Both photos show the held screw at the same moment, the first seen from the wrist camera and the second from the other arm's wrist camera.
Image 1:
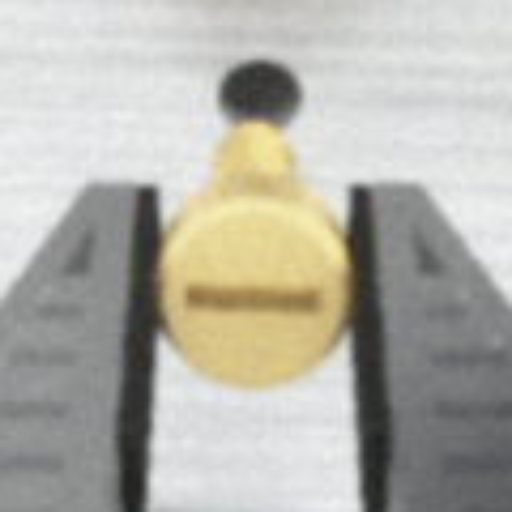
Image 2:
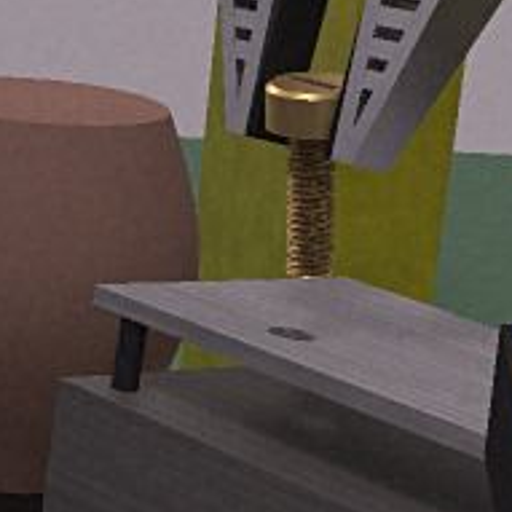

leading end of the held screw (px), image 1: (253, 162)
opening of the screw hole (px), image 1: (259, 98)
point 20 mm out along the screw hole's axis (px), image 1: (260, 211)
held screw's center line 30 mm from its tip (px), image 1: (253, 287)
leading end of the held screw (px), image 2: (309, 272)
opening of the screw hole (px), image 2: (292, 334)
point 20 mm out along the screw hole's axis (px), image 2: (313, 216)
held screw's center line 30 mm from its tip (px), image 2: (312, 96)
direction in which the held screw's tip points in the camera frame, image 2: [0.01, 0.93, 0.37]
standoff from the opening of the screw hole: 10.8 mm
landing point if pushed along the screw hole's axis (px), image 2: (298, 335)
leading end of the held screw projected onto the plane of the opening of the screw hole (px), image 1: (253, 104)
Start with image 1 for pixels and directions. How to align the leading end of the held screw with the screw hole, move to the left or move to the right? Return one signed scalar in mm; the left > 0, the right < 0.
-0.6
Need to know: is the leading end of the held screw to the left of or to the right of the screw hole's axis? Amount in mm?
left, 0.6 mm
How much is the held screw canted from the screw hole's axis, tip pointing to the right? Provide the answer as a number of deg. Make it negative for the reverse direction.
0
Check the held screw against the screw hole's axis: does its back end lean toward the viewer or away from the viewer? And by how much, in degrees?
toward, 13°
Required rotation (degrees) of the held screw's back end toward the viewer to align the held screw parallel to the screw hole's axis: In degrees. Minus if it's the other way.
-13
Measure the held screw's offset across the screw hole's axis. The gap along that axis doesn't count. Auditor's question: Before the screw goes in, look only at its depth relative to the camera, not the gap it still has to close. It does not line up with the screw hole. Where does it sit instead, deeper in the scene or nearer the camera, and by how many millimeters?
Deeper in the scene, 0.7 mm
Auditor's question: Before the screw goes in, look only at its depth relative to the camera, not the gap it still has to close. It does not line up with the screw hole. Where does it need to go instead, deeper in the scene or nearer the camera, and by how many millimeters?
Nearer the camera, 0.7 mm
